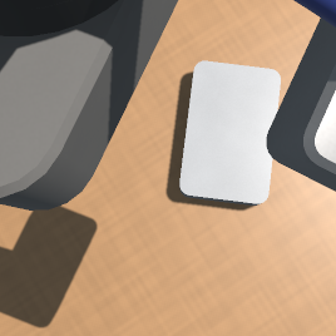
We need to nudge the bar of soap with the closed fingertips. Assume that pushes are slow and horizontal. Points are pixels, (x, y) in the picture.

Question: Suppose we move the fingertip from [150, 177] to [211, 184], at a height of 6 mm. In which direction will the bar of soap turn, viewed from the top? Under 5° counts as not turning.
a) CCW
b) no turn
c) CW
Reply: a
